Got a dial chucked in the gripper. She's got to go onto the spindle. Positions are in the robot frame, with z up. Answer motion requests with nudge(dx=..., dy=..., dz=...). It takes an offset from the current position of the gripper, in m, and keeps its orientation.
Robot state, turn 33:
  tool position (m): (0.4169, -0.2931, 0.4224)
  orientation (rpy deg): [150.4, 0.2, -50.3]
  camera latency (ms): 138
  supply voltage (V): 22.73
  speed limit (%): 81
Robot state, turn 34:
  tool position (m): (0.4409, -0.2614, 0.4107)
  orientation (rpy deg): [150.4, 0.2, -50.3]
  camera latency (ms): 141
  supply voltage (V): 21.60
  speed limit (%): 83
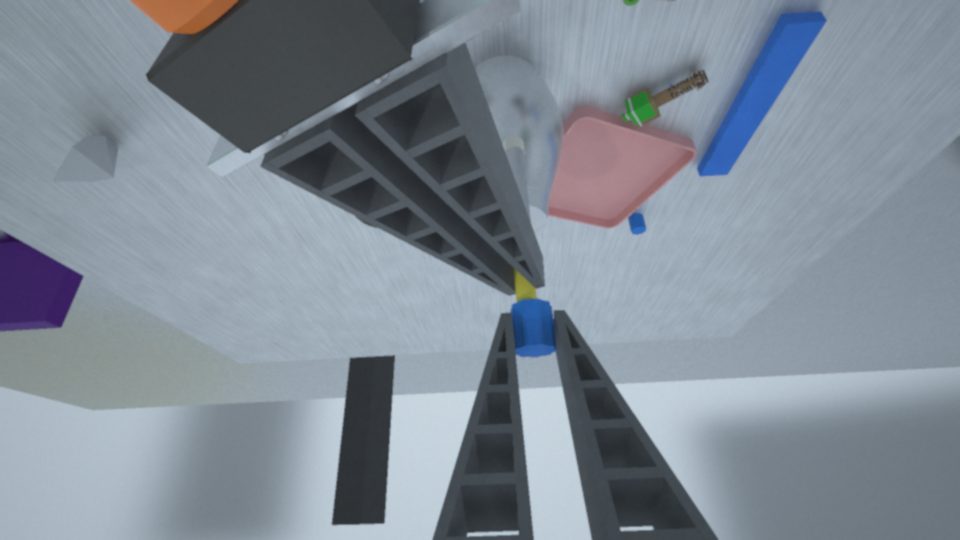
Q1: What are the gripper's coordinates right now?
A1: (0.4409, -0.2614, 0.4107)
